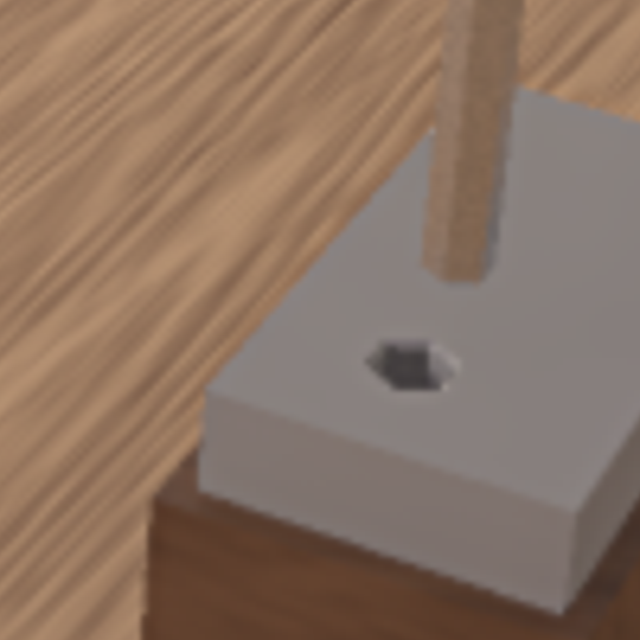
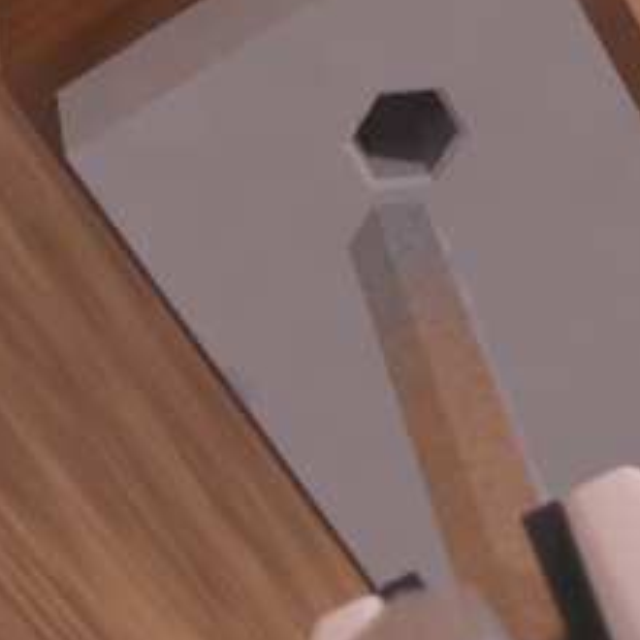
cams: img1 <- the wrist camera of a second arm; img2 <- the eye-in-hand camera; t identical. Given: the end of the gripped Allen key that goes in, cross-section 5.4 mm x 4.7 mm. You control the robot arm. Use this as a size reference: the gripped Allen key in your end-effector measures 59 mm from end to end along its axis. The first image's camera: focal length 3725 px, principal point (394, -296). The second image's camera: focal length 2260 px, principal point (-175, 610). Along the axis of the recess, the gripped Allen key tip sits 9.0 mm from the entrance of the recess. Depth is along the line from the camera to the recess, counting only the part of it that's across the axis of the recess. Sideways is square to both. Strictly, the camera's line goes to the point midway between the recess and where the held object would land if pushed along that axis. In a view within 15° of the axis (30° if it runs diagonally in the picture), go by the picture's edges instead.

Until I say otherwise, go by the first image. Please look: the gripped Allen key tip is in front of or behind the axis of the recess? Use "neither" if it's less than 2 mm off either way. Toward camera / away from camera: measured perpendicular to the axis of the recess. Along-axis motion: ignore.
neither
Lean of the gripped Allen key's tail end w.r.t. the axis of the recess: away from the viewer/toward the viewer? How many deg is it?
0.0 degrees
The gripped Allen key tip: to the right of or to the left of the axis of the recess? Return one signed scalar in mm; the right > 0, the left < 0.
2
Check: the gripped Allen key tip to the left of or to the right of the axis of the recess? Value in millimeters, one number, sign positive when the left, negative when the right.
-2
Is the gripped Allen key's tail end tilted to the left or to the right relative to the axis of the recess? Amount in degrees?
0.0 degrees
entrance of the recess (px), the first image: (413, 363)
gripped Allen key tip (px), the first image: (457, 268)
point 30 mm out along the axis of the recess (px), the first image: (450, 5)
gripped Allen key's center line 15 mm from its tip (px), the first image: (476, 88)
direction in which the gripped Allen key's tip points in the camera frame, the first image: [-0.08, 0.91, 0.42]
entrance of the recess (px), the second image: (405, 138)
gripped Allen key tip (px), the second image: (395, 238)
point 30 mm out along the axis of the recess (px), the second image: (515, 419)
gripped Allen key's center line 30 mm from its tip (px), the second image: (509, 557)
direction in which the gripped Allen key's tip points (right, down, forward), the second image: [0.02, -0.62, 0.79]
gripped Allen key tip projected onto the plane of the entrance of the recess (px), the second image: (369, 164)
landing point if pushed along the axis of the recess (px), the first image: (446, 372)
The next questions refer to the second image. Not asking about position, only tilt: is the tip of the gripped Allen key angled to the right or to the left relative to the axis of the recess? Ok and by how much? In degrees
0.0 degrees
